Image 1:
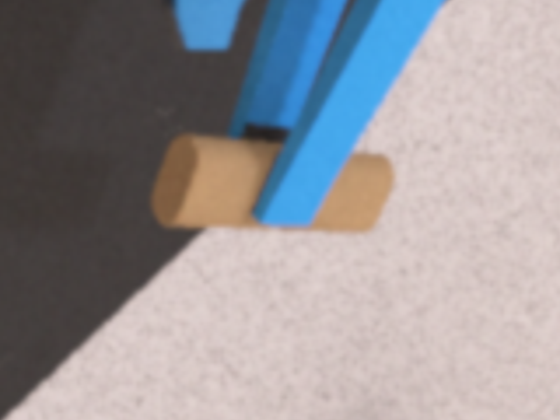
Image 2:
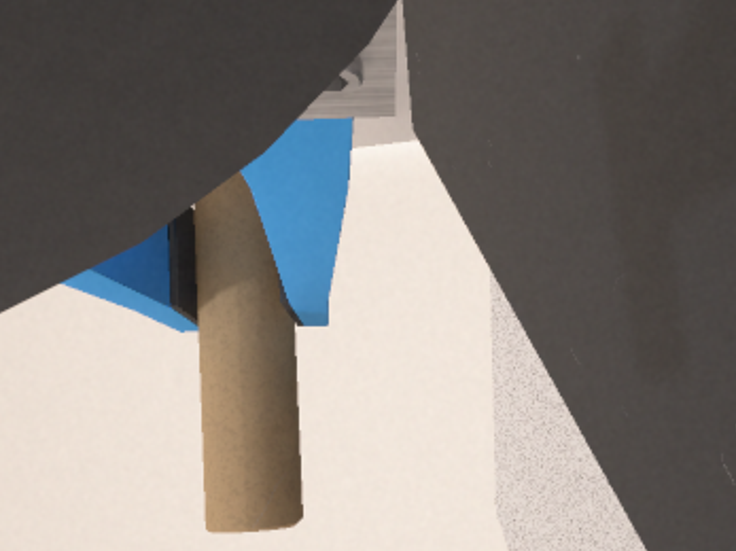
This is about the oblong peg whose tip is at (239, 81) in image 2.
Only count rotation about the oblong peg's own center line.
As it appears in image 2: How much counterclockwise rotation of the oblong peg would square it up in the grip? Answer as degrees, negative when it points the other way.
3
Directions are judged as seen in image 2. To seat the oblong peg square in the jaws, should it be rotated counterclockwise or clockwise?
counterclockwise
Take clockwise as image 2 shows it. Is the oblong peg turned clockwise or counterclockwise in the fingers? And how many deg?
clockwise, 3 deg
